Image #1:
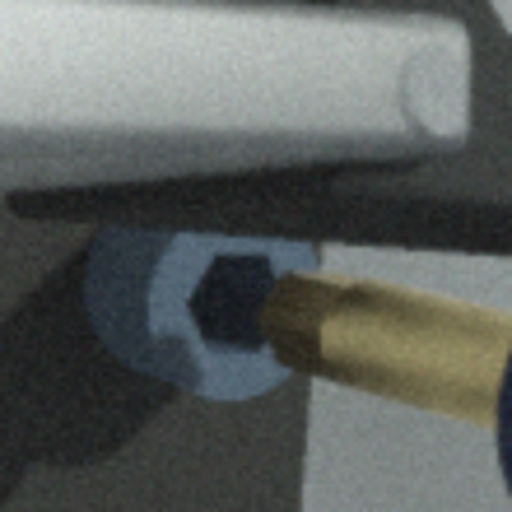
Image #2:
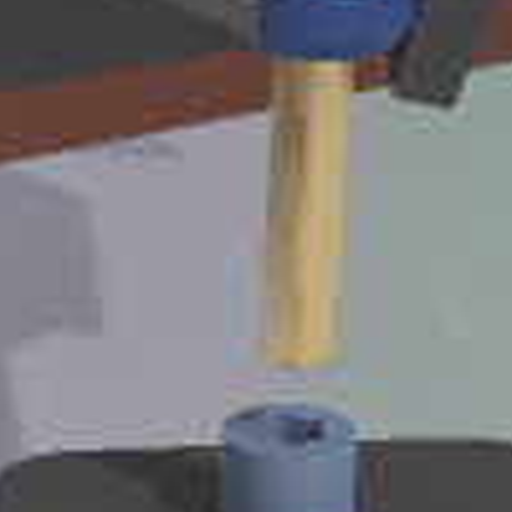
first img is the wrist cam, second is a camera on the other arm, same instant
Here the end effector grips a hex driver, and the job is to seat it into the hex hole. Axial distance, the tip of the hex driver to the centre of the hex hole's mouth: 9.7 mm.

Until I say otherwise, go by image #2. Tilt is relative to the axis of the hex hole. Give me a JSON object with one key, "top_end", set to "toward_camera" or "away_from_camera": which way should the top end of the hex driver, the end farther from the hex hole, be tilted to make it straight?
{"top_end": "away_from_camera"}

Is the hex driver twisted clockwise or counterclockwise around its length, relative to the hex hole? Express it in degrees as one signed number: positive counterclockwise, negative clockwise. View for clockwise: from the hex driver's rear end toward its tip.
0

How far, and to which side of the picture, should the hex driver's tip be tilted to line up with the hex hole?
2° to the right

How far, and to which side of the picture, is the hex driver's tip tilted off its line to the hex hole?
2° to the left
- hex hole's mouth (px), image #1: (237, 304)
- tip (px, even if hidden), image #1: (299, 317)
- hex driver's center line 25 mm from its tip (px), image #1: (482, 365)
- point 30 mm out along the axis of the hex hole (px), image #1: (433, 371)
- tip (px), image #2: (295, 357)
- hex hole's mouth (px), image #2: (288, 430)
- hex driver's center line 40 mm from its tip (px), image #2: (315, 29)
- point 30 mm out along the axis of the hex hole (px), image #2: (294, 195)
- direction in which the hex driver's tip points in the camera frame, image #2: [-0.01, 0.86, 0.52]
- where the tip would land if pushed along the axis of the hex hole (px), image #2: (293, 431)
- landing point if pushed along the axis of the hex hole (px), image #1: (241, 297)

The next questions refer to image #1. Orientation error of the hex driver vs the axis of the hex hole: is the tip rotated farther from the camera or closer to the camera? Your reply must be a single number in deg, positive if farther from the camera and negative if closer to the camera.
-1

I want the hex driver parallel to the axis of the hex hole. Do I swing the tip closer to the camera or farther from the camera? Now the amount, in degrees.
farther, 1°
